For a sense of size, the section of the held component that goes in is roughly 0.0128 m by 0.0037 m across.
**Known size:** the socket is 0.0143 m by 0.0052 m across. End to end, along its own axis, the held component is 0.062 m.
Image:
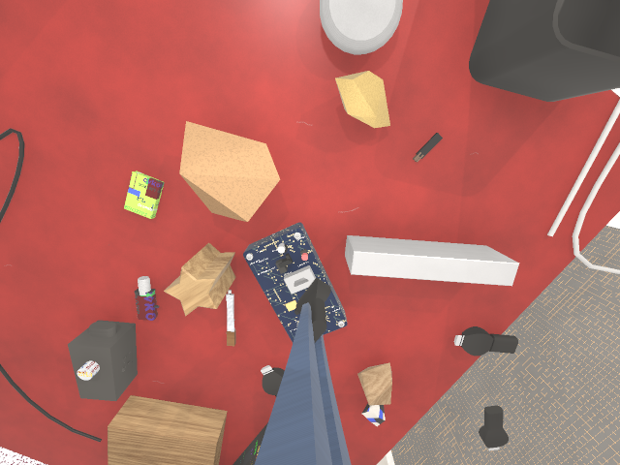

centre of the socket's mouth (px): (300,281)
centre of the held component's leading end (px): (313,284)
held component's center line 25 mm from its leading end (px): (313,300)
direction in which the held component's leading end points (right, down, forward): [0.00, -0.28, 0.96]
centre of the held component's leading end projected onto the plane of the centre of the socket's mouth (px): (312,274)
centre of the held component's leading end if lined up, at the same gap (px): (299,292)

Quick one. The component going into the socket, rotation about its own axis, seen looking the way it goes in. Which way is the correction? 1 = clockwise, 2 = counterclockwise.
1

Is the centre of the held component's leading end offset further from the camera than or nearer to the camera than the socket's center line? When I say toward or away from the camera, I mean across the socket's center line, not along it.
nearer

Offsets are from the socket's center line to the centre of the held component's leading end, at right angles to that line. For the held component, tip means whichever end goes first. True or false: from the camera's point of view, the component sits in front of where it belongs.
True

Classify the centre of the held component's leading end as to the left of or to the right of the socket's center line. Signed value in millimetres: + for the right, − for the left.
10.8

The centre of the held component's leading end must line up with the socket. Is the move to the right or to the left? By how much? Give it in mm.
10.8 mm left

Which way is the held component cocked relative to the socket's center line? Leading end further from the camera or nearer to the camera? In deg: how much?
0°
